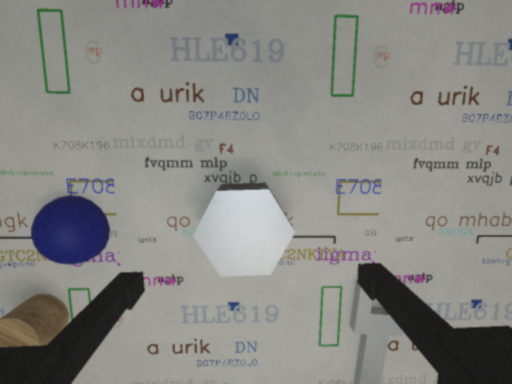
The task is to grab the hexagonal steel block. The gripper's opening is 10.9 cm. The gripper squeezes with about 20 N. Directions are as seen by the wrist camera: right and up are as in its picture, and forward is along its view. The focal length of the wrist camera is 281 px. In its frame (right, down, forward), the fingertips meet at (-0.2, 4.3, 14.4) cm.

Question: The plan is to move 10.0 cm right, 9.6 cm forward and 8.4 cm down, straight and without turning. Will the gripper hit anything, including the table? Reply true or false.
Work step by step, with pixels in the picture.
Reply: Path of the gripper's tip: (251, 276) to (371, 341)
Height above the table: 10.1 cm to 2.3 cm
Nothing is in the way.
Answer: false

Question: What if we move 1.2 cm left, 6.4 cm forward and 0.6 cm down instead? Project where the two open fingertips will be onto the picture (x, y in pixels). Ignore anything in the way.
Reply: (163, 261) and (310, 256)

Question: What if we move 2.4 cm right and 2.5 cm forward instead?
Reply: (202, 267) and (382, 261)
